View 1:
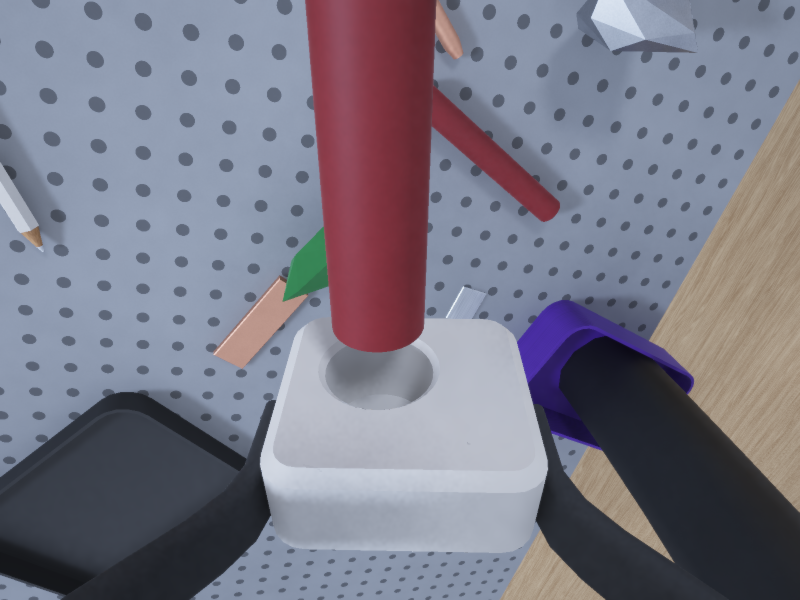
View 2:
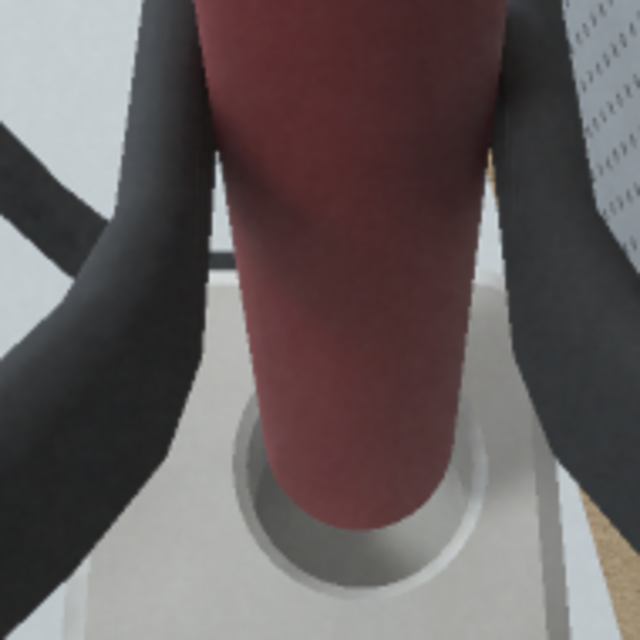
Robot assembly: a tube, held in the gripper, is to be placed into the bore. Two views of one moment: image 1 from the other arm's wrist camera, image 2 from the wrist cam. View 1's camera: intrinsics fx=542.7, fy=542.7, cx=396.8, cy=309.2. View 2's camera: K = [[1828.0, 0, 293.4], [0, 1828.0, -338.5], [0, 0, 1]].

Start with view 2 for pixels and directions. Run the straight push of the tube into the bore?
Yes. It's lined up and straight, so slide it straight in.

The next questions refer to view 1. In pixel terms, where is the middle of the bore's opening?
(379, 366)

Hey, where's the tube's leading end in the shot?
(378, 323)

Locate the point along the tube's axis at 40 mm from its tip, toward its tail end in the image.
(372, 85)

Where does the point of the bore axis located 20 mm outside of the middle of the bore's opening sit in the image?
(377, 275)

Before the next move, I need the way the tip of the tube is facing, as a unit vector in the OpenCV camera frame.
[0.00, 0.82, 0.57]

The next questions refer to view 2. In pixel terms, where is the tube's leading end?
(358, 427)

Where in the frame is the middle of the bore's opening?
(359, 460)

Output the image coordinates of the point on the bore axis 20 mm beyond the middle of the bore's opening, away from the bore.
(358, 391)

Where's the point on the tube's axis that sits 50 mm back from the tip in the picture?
(354, 198)

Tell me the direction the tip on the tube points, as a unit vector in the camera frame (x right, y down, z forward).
[0.03, 0.62, 0.78]

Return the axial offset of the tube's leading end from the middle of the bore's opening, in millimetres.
10.1 mm

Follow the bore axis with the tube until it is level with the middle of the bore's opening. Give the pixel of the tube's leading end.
(359, 460)

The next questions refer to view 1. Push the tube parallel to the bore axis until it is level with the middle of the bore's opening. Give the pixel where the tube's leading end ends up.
(379, 366)
